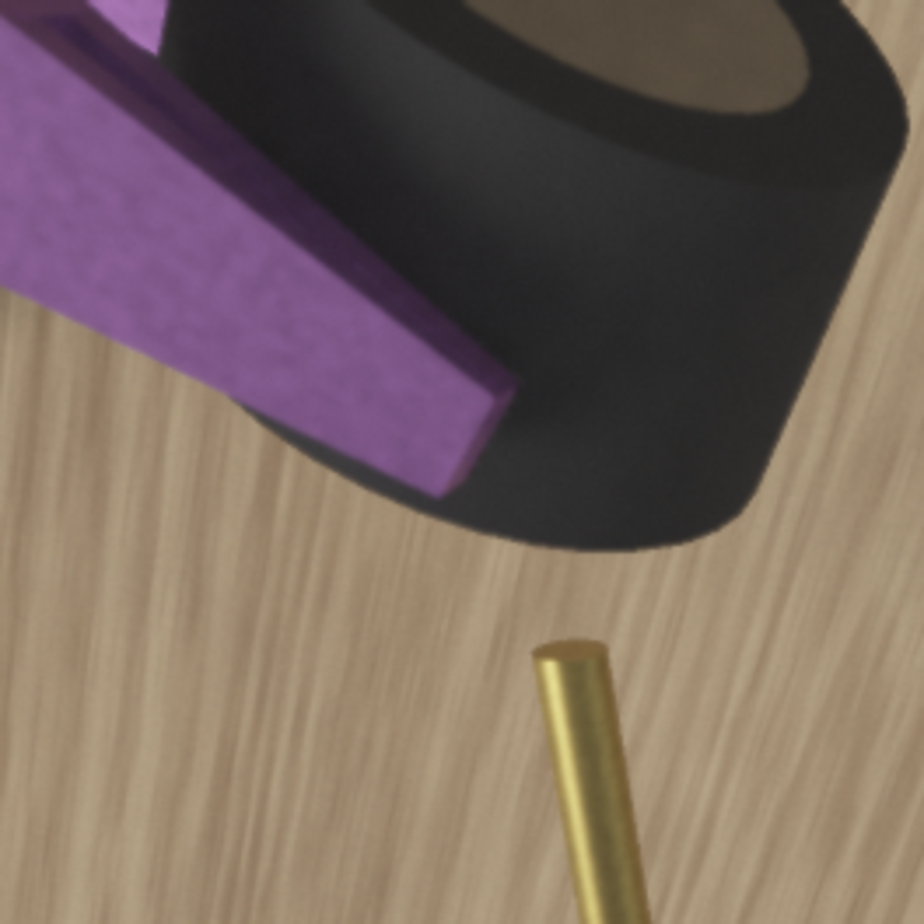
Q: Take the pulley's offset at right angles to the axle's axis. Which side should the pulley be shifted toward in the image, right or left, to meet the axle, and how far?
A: Right, 2.8 mm
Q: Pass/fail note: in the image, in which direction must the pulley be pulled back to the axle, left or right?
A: Right
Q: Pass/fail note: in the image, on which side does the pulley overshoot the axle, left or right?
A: Left
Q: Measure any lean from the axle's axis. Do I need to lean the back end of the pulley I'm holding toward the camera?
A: No.
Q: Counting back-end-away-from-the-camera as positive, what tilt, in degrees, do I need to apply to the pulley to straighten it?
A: 24 degrees
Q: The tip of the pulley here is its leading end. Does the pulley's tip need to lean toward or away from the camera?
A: It needs to lean toward the camera.
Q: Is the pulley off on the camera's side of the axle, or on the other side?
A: the other side
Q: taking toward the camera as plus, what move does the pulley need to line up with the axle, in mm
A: +1.7 mm
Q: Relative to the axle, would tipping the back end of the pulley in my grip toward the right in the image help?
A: No
